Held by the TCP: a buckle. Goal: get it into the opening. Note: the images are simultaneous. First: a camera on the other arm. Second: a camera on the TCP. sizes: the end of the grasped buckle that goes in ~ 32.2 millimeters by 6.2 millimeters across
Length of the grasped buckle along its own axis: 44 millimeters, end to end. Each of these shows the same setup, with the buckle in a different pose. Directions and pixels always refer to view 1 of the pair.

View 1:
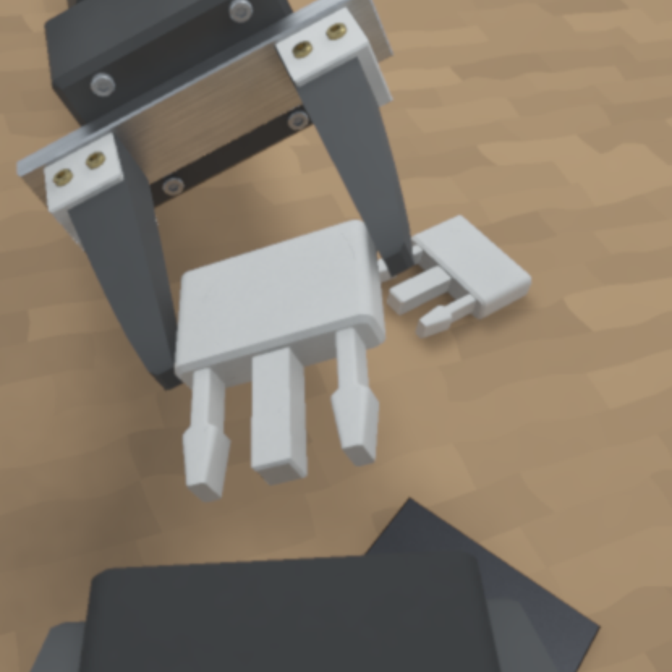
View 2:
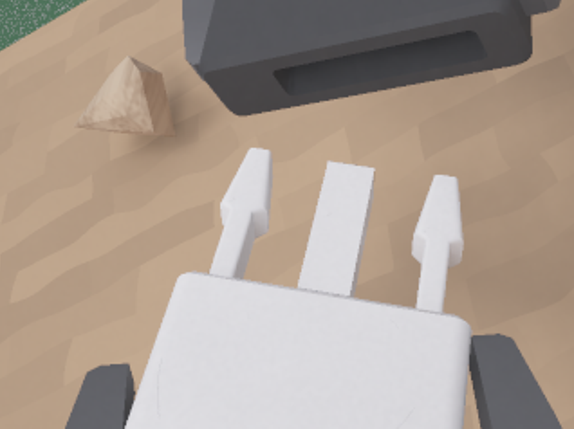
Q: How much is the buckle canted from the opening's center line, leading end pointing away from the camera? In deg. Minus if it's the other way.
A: 8

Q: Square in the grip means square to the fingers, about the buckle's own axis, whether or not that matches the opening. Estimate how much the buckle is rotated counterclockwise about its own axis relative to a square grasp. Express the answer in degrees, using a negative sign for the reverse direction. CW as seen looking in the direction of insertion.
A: -1

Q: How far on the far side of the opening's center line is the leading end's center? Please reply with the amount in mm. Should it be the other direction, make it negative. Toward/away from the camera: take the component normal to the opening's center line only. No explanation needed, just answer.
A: 0.7

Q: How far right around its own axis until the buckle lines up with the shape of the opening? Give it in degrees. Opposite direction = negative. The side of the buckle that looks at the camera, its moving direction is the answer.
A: 23

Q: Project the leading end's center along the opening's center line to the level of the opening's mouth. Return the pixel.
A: [283, 586]

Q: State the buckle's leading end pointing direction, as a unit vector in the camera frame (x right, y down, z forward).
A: [0.04, 0.78, -0.63]

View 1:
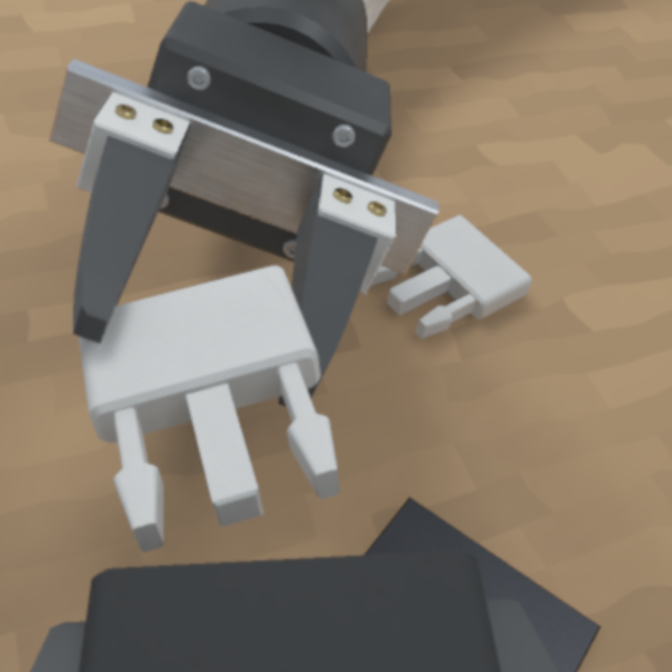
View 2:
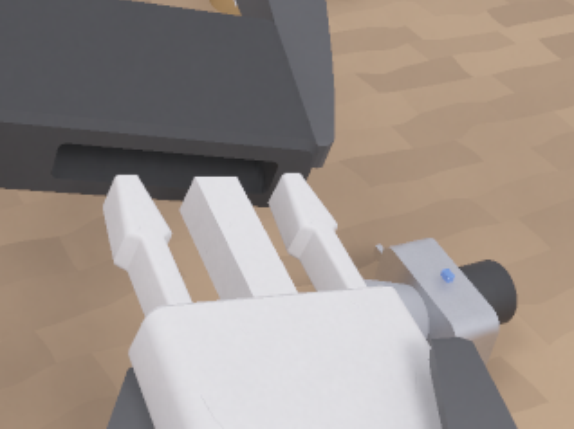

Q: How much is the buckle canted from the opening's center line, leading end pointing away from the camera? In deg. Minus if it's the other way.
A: -1

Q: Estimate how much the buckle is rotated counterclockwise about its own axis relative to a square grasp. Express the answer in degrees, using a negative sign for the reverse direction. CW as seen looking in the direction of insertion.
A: -28

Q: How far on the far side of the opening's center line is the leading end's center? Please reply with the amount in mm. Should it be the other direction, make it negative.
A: -4.7

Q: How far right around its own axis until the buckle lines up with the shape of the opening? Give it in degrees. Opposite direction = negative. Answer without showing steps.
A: 6

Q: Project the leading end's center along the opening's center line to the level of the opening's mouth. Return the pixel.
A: [239, 566]

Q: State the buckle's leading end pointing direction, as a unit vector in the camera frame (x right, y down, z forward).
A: [0.28, 0.65, -0.71]

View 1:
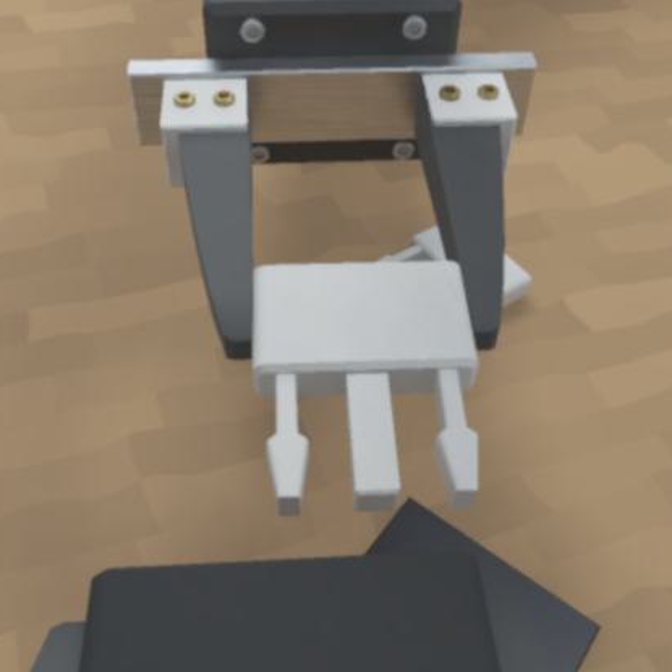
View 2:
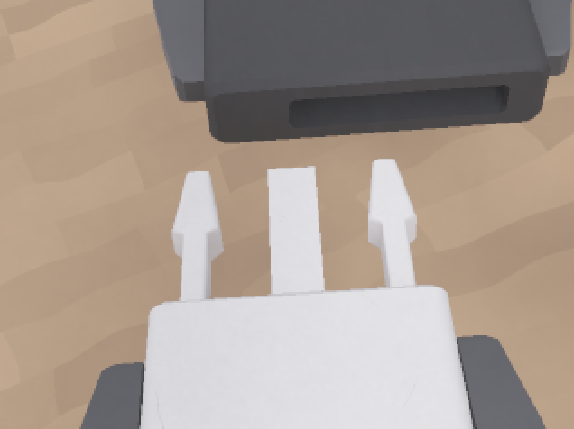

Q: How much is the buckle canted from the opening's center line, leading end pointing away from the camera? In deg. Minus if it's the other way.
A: 8

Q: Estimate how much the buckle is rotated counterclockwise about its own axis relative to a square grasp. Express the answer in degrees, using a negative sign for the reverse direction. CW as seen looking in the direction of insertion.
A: 0

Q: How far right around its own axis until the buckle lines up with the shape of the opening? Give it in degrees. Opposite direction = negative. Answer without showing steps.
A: 0

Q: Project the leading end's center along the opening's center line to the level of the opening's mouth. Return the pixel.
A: [386, 576]

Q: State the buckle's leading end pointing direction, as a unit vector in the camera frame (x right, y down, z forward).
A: [0.05, 0.77, -0.63]

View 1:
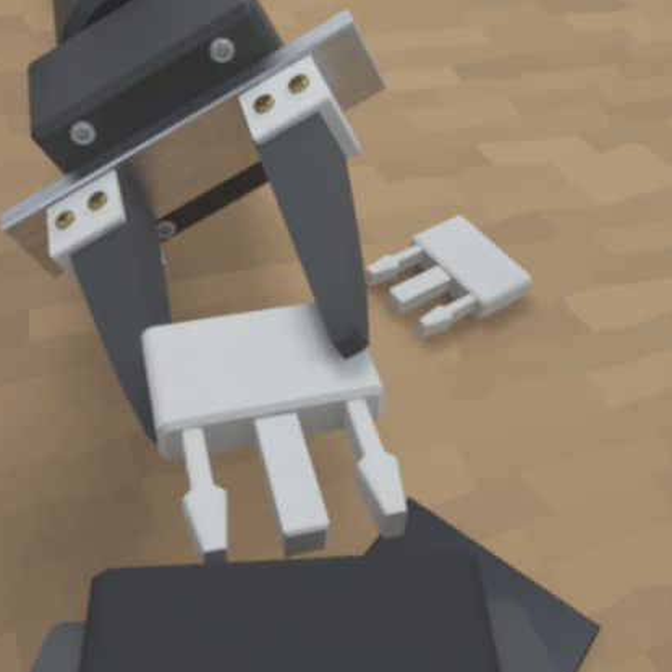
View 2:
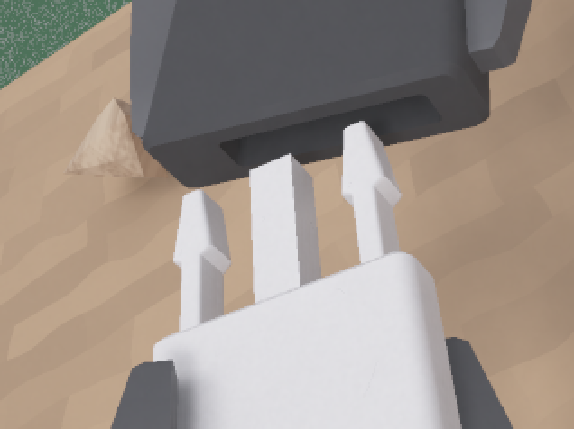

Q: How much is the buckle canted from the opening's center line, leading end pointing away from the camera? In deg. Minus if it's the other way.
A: 1

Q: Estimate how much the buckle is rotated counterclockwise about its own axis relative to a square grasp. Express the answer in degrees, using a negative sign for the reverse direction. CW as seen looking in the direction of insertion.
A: 28

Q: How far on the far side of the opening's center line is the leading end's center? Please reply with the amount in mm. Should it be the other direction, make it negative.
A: -0.9

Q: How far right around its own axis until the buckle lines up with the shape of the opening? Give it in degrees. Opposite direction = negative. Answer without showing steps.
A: -1

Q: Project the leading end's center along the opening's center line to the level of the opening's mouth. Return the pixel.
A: [309, 578]

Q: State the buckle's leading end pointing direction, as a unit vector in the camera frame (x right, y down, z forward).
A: [0.25, 0.67, -0.70]

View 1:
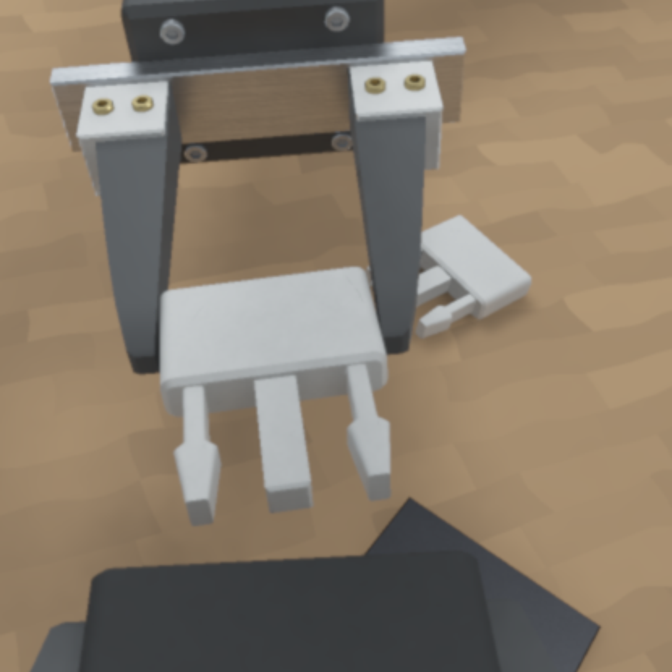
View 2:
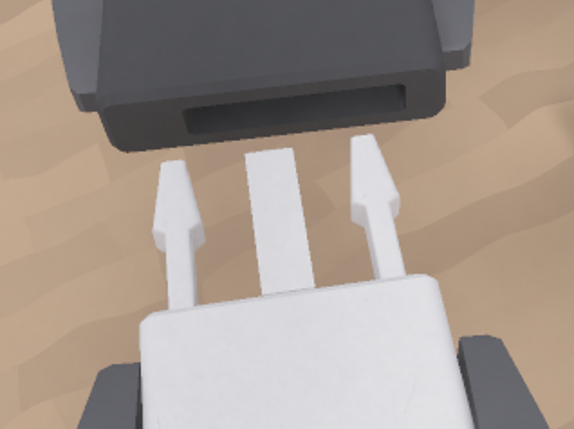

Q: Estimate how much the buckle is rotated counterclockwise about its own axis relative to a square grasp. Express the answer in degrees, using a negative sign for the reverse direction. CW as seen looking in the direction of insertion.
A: 0

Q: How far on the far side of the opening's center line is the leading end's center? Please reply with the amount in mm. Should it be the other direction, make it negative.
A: -3.9

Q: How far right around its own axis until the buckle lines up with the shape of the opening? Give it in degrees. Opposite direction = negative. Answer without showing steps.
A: 4

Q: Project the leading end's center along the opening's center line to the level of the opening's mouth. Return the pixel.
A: [293, 567]

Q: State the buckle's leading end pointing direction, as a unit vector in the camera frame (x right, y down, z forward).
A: [0.13, 0.67, -0.73]
